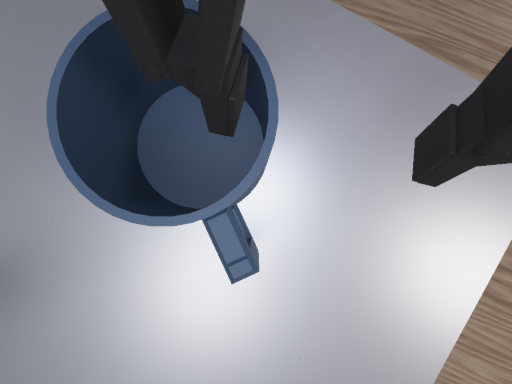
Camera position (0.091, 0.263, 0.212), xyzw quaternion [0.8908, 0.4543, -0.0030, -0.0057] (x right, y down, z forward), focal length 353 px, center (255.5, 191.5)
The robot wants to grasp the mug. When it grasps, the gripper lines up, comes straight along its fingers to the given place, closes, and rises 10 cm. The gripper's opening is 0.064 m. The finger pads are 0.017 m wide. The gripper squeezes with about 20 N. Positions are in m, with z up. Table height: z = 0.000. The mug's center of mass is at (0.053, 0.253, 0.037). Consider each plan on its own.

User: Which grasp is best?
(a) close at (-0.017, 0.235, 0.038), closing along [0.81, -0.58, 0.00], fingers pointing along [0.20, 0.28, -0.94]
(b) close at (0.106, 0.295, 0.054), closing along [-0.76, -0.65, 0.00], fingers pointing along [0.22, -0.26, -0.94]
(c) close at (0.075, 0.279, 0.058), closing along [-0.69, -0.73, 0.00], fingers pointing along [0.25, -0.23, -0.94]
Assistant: (c)
